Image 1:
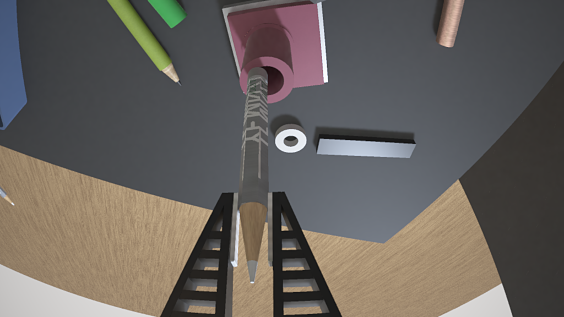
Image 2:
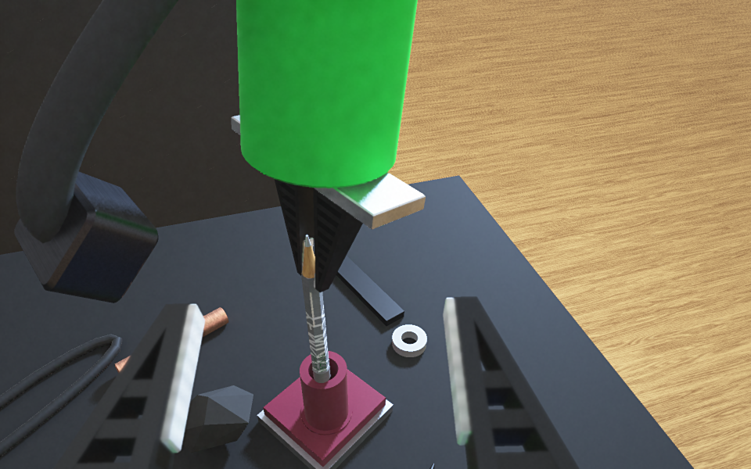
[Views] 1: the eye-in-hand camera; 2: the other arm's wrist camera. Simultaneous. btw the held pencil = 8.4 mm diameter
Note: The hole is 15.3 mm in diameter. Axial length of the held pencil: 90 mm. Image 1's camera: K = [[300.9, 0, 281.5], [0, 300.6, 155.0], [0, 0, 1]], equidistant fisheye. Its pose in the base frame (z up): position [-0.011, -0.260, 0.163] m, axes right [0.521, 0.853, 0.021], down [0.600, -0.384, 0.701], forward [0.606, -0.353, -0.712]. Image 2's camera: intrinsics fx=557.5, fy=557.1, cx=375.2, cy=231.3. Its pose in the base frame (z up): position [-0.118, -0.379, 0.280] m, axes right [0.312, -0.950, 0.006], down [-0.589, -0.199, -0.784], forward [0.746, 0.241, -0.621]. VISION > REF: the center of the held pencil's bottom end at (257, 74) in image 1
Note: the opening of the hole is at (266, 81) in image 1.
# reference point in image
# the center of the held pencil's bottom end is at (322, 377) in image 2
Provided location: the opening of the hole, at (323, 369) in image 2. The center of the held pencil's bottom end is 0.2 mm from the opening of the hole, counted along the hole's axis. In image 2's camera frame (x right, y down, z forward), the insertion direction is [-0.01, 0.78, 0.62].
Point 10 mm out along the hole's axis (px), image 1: (266, 93)
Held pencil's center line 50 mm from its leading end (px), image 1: (254, 155)
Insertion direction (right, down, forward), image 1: [-0.02, -0.70, 0.71]
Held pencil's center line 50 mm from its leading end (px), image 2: (314, 306)
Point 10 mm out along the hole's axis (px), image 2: (322, 356)
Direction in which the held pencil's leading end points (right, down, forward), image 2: [0.01, 0.79, 0.61]
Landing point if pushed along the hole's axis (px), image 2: (322, 377)
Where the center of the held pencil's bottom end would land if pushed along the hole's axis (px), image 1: (257, 74)

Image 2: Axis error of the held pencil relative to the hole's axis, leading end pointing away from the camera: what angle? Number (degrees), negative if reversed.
-1

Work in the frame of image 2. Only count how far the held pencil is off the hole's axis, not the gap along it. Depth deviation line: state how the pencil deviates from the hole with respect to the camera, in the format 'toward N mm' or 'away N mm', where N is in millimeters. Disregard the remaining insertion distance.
toward 5.2 mm

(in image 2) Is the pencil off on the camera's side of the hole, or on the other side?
the camera's side
